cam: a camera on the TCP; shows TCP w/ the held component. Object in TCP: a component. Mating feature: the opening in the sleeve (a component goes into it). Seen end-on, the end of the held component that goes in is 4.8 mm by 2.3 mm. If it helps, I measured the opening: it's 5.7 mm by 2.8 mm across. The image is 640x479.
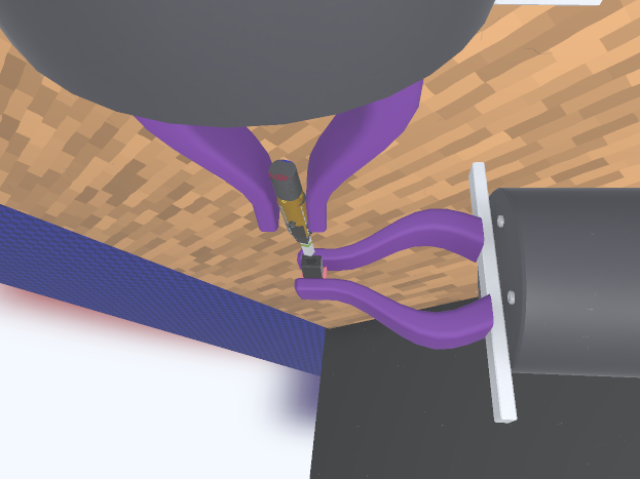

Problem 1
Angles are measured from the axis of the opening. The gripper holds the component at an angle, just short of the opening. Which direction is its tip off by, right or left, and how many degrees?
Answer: Right, 3 degrees

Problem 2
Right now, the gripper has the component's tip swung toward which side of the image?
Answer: Right

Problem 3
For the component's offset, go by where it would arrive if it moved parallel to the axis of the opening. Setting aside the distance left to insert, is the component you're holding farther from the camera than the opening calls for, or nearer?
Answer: Nearer

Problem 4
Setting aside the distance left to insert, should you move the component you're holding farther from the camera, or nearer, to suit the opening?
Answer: Farther

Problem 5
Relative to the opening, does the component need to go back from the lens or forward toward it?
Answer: Back from the lens, 1.6 mm.

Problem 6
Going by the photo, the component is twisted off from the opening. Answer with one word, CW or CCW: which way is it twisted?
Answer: CW

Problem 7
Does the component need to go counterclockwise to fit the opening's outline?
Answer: Yes

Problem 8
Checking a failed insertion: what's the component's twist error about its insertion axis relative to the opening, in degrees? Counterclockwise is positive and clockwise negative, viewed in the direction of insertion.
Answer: -12°
